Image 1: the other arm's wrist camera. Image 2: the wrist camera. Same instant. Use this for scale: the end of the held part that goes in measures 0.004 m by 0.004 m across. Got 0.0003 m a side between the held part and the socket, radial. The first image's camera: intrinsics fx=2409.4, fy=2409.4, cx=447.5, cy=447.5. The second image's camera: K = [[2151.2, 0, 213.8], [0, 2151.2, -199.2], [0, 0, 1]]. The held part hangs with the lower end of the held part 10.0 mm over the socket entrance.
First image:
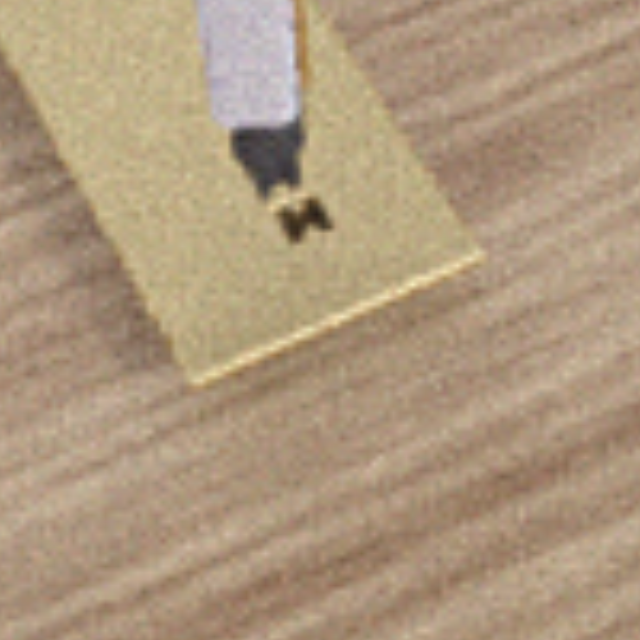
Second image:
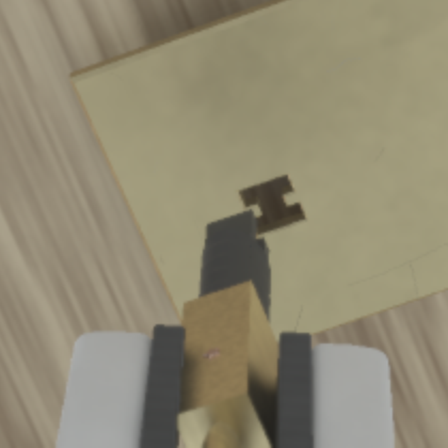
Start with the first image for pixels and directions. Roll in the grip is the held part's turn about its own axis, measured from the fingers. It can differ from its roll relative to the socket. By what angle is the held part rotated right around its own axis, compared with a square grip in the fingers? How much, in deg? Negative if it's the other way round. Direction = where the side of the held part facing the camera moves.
23.6
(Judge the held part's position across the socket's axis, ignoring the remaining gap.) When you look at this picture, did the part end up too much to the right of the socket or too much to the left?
left
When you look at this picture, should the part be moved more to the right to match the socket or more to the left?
right
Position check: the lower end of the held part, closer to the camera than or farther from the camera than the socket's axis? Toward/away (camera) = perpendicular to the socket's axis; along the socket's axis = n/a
closer
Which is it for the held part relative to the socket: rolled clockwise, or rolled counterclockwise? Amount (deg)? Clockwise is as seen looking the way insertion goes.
clockwise, 0.8 deg
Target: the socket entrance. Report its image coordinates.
[303, 217]
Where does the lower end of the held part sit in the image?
[272, 179]
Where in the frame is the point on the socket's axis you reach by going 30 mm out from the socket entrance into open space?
[284, 9]
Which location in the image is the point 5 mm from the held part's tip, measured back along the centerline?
[269, 146]
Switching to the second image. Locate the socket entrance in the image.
[272, 206]
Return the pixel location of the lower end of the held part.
[238, 235]
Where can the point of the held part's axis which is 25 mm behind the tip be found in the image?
[229, 405]
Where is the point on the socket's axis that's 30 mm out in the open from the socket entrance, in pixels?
[268, 397]
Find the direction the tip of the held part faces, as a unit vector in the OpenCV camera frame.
[0.04, -0.29, 0.96]
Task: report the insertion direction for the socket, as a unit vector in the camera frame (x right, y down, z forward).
[0.04, -0.29, 0.96]
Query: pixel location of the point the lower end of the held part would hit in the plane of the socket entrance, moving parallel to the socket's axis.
[240, 179]
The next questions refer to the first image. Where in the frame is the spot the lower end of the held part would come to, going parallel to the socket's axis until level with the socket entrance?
[279, 243]
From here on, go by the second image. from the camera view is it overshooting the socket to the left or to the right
to the left
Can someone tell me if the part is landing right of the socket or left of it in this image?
It's landing left of it.
